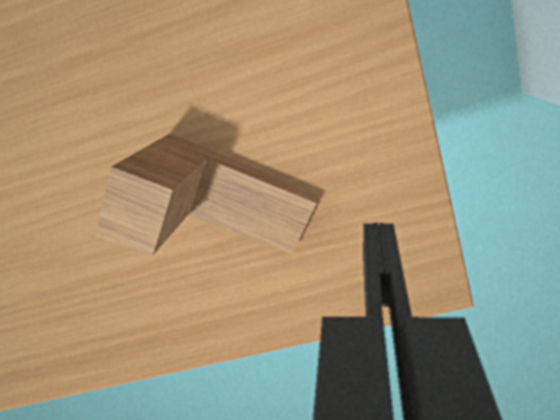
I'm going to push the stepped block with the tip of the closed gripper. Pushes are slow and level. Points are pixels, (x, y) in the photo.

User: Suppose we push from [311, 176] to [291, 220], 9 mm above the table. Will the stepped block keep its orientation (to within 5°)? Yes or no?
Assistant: No
